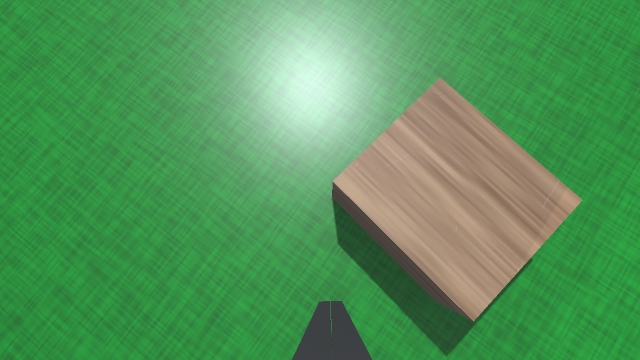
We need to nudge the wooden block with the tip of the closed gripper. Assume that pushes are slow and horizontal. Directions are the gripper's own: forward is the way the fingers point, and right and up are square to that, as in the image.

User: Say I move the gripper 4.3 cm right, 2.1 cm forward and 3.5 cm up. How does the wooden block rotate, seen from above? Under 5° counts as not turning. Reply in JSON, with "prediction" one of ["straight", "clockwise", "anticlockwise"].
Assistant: {"prediction": "straight"}

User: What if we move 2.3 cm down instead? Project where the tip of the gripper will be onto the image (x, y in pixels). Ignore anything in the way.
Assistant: [332, 357]
